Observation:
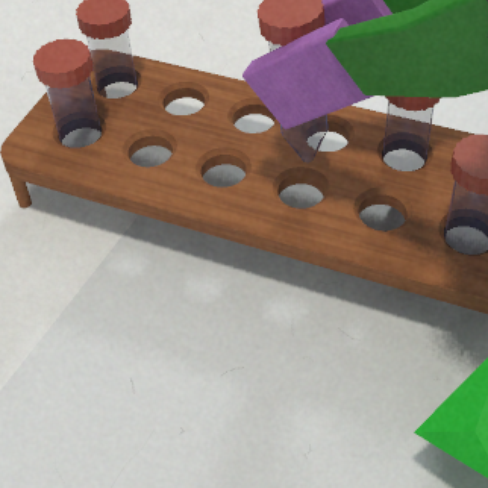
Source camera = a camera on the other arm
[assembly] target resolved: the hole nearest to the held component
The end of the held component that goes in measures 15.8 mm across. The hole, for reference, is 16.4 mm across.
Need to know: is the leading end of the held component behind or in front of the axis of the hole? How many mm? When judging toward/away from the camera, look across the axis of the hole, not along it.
Behind, 6 mm
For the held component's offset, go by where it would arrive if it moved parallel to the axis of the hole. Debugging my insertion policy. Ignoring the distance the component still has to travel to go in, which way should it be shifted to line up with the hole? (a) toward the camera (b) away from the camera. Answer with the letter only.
a
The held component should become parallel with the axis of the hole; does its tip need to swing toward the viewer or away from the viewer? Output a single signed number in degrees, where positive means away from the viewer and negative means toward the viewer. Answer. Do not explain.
0
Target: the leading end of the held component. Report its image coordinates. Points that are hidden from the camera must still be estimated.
[308, 158]
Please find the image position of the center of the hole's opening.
[301, 187]
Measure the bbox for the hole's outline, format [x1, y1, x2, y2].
[277, 170, 324, 204]
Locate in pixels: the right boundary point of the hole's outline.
[324, 187]
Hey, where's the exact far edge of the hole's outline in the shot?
[301, 170]
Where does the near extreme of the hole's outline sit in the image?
[300, 204]
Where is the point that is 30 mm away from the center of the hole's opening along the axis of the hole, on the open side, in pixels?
[301, 123]
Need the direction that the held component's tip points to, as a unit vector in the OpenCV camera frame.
[0.11, 0.71, 0.69]
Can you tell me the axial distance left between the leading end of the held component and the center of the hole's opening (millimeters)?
8 mm
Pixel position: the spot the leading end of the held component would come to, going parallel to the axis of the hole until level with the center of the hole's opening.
[307, 175]
